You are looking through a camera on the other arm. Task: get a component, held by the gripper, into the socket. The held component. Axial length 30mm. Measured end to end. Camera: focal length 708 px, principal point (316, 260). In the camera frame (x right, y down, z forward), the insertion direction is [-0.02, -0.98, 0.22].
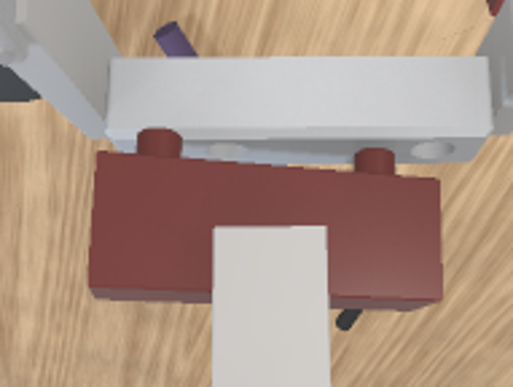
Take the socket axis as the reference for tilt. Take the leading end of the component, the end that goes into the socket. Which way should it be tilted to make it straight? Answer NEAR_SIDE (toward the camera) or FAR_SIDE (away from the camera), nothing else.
FAR_SIDE
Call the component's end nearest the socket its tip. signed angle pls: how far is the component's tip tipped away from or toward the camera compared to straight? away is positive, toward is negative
-2°
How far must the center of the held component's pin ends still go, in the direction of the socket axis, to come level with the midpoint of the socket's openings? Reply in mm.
1.2 mm
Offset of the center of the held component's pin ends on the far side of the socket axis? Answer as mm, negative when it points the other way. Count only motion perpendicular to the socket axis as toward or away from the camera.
-7.0
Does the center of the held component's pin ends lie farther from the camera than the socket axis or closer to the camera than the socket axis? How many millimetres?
Closer, 7.0 mm
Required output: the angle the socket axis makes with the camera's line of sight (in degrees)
69°
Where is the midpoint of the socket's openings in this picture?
(330, 151)
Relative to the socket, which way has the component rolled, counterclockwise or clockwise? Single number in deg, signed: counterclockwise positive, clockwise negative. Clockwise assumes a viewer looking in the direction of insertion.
-12
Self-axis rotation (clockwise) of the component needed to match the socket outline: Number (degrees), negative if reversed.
-12
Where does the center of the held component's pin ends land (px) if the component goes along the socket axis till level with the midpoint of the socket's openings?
(270, 137)
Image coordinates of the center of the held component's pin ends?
(270, 144)
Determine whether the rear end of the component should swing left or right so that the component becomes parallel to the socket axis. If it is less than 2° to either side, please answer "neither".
neither
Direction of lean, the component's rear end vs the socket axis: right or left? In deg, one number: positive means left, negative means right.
1
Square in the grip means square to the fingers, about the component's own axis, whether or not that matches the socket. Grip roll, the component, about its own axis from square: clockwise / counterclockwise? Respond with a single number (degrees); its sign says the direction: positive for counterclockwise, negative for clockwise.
-11
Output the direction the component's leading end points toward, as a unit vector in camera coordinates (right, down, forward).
[0.01, -0.98, 0.19]
